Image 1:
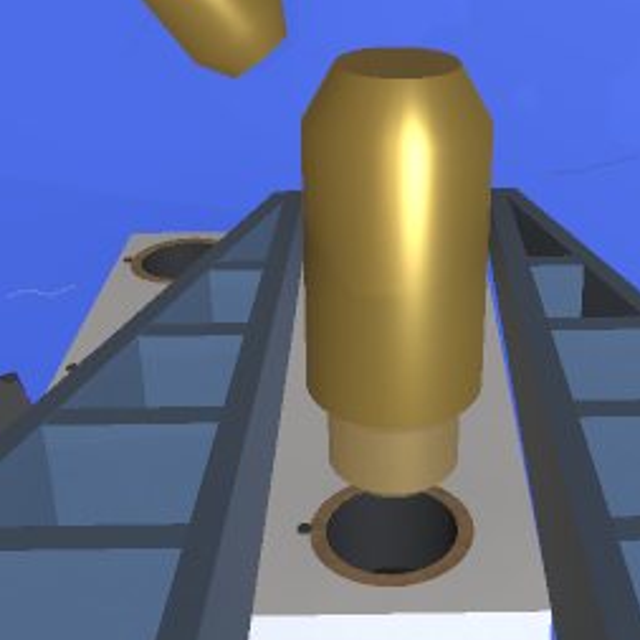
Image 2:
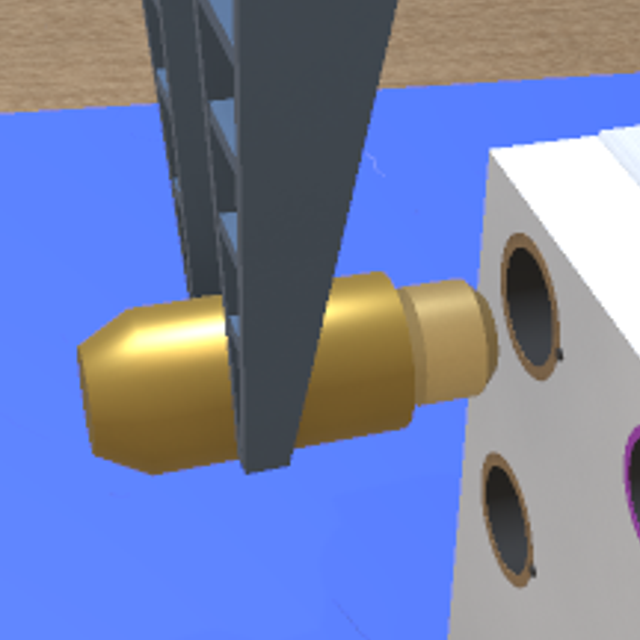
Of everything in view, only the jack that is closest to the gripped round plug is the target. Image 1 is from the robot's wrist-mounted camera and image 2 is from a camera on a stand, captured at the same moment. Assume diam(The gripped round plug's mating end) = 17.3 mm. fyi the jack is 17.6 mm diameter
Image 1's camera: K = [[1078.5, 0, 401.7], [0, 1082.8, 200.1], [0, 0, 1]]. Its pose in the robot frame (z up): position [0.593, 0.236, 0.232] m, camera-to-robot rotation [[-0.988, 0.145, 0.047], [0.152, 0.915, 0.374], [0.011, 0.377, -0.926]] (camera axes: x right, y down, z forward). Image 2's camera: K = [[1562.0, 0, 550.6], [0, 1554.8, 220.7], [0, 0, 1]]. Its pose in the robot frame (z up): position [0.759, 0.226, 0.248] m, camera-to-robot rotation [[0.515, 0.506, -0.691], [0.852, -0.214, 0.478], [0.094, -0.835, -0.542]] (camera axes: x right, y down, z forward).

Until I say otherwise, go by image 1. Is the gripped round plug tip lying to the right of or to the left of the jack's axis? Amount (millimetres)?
0 mm

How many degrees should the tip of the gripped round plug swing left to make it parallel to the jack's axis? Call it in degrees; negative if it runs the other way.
-1.4

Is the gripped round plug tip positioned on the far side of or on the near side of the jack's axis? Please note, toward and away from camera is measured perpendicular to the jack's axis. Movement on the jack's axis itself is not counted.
Far side

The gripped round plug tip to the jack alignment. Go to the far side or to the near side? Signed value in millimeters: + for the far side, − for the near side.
-4
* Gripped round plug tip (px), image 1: [393, 470]
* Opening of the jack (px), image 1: [391, 528]
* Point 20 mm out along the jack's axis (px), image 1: [389, 399]
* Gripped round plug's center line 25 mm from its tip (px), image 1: [395, 303]
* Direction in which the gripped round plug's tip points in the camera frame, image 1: [-0.01, 0.93, 0.37]
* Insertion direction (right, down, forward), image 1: [0.01, 0.93, 0.38]
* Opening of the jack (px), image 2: [529, 306]
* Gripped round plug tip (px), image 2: [484, 334]
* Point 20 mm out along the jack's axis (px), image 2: [397, 329]
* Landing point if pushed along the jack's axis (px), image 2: [526, 326]
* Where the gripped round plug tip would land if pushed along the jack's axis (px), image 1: [393, 510]

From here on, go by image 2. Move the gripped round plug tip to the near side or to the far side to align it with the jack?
Near side
